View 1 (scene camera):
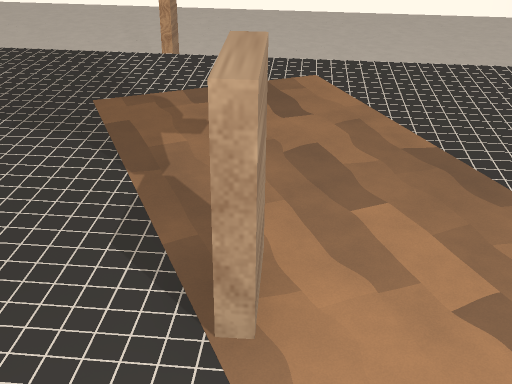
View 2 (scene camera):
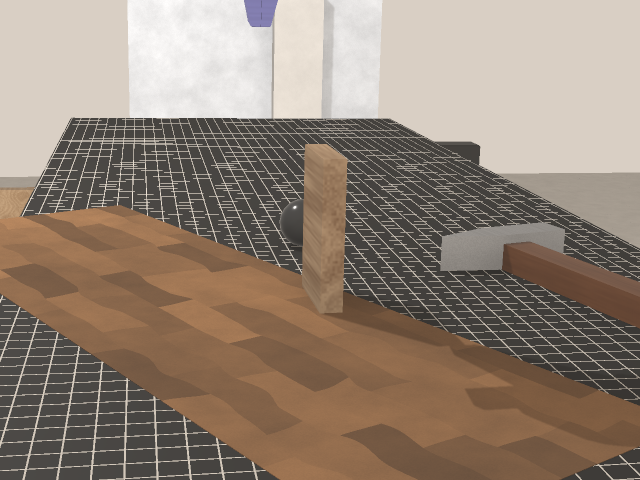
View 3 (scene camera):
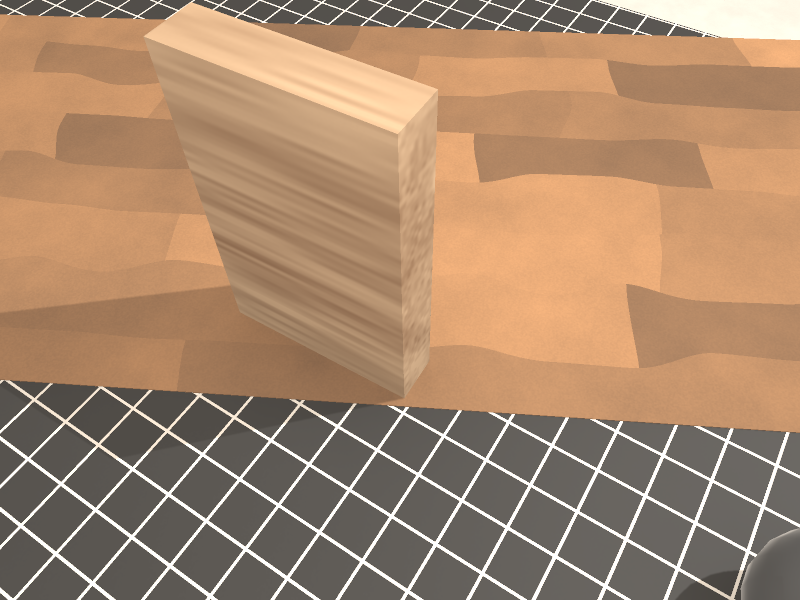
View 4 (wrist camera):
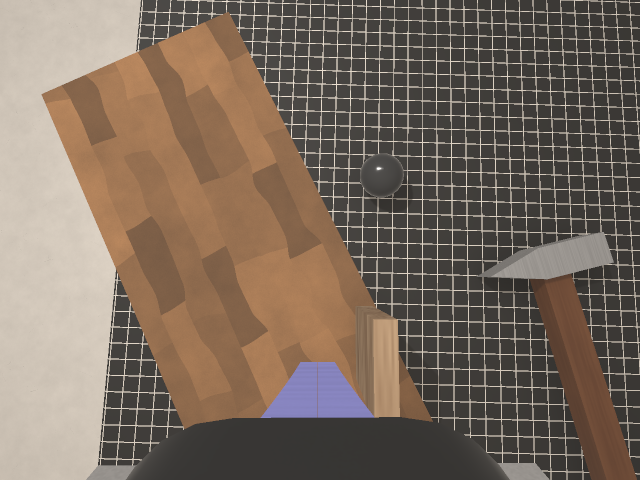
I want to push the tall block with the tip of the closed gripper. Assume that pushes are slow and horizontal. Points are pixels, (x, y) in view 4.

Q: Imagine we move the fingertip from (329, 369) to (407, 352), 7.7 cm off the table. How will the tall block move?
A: It starts to tip over.
